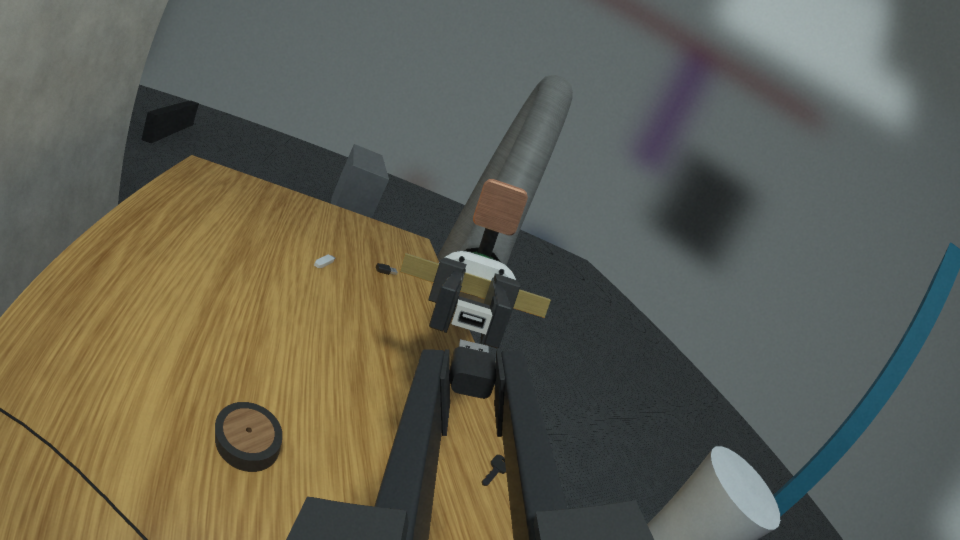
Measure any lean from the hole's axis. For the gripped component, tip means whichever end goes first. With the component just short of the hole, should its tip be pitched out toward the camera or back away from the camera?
Back away from the camera
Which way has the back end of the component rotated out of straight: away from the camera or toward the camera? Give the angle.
Away from the camera, 5°
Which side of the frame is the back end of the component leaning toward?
Left
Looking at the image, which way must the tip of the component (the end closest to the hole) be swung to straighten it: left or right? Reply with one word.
left
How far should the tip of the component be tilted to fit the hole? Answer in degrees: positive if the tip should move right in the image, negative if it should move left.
-2°
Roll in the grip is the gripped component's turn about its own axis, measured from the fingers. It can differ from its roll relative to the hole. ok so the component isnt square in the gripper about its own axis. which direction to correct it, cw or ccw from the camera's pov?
ccw
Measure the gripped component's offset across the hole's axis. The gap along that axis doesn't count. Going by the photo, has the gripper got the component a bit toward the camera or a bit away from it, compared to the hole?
A bit away from the camera, 4.4 mm.
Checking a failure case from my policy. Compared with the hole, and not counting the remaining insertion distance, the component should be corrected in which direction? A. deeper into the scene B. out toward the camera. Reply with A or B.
B
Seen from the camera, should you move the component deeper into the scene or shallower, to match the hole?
Shallower
